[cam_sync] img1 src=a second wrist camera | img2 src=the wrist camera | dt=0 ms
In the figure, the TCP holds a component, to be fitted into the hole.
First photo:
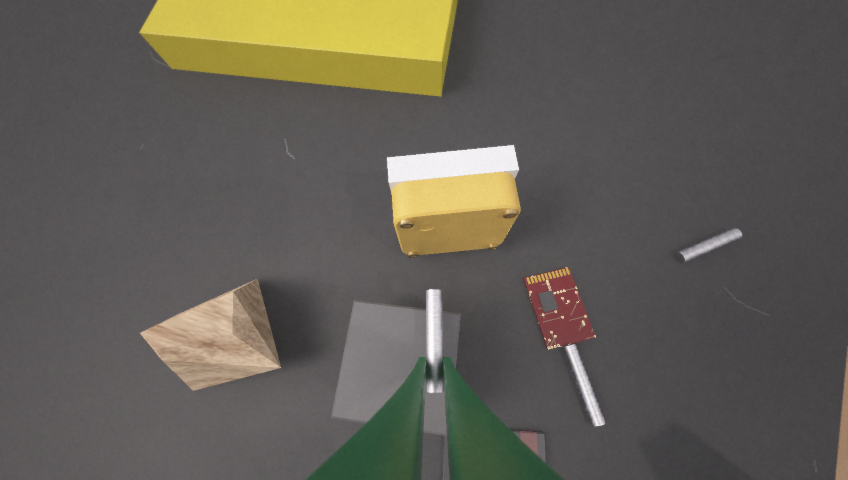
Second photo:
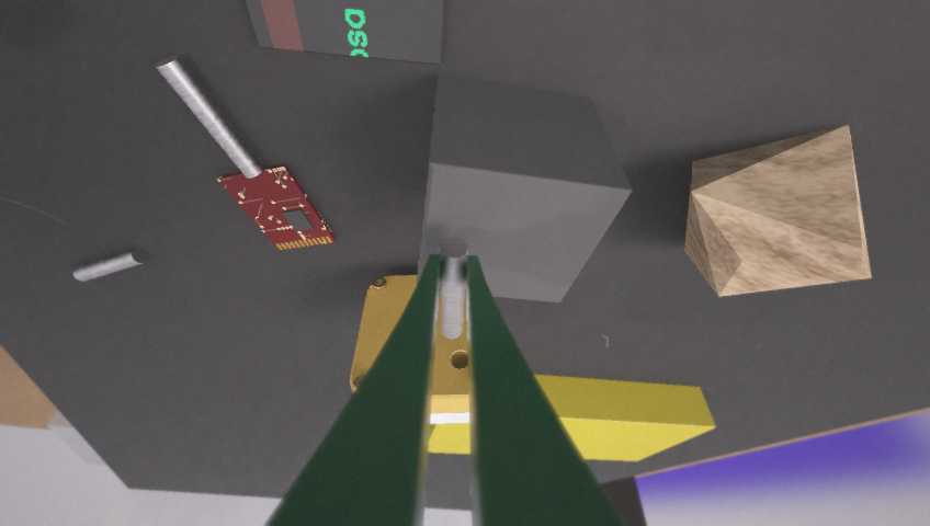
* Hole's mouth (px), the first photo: (426, 227)
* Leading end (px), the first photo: (434, 290)
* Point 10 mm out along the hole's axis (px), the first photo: (428, 249)
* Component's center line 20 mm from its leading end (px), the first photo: (434, 344)
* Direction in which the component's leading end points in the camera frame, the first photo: [0.00, -0.95, 0.33]
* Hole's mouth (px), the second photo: (460, 359)
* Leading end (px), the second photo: (451, 329)
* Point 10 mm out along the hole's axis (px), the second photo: (457, 346)
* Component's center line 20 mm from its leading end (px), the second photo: (452, 289)
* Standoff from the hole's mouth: 28.2 mm
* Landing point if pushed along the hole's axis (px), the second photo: (458, 369)
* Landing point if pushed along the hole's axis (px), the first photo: (427, 224)
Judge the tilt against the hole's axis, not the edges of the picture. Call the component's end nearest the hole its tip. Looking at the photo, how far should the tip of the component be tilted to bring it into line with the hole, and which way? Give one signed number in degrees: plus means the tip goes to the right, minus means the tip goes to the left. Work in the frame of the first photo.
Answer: -6°
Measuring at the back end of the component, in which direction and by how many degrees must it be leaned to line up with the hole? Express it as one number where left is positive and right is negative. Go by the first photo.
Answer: -6°
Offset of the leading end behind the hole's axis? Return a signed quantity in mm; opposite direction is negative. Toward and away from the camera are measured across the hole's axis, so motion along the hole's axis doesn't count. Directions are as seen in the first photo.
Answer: -3.8
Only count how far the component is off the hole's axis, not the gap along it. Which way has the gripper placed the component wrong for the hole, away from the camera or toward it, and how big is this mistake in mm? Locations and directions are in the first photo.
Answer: Toward the camera, 3.8 mm.
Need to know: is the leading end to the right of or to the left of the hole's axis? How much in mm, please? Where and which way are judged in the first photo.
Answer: Right, 0.5 mm
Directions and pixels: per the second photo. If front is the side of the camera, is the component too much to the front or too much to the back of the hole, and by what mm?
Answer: Too much to the front, 3.6 mm.
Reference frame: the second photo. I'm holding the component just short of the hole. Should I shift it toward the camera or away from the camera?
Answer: I should shift it away from the camera.
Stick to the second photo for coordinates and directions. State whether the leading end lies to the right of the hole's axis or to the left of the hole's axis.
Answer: Left
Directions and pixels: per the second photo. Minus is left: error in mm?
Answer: -1.0 mm
